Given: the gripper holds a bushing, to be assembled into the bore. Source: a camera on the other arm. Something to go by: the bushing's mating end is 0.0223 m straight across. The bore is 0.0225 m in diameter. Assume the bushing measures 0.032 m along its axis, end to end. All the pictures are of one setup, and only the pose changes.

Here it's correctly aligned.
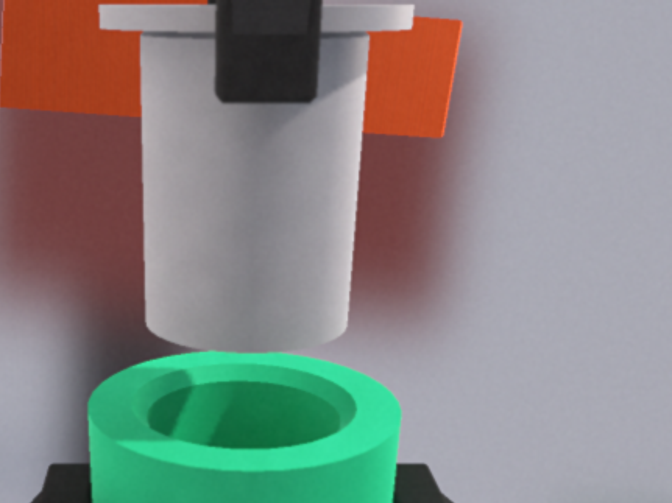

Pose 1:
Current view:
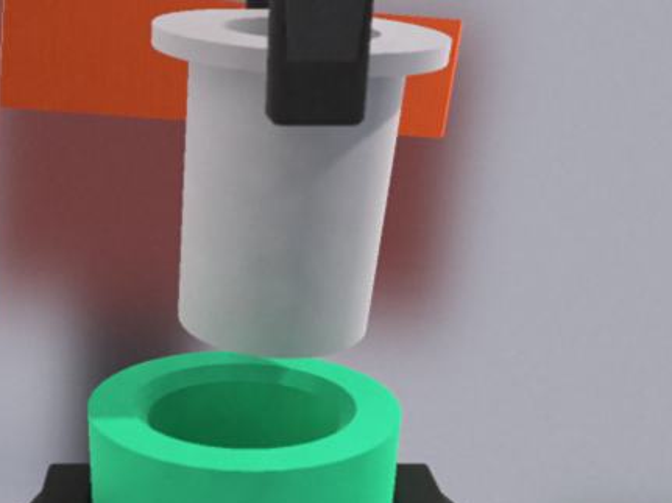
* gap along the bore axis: 8 mm

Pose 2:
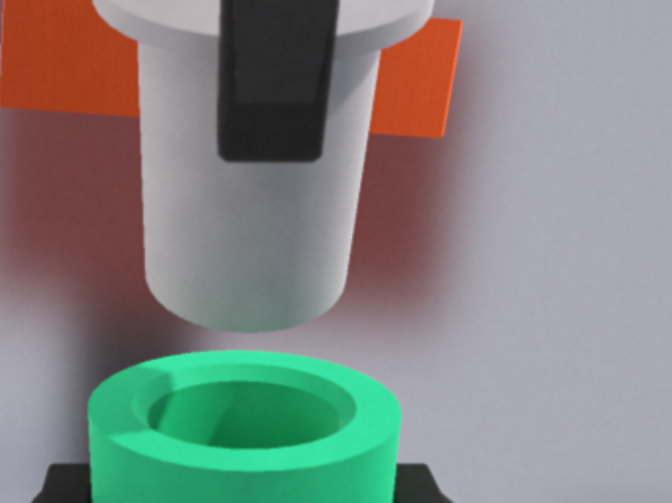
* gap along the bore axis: 15 mm

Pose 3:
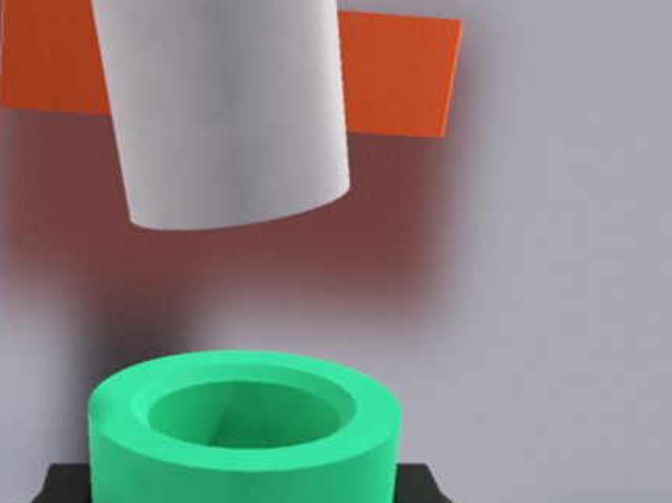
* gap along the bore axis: 24 mm

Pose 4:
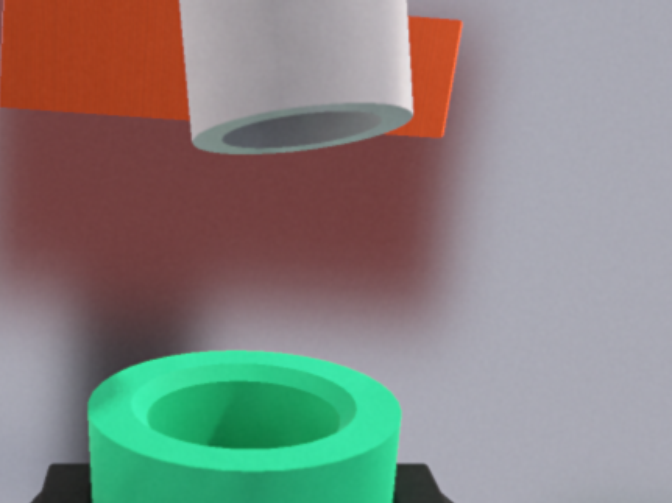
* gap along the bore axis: 30 mm
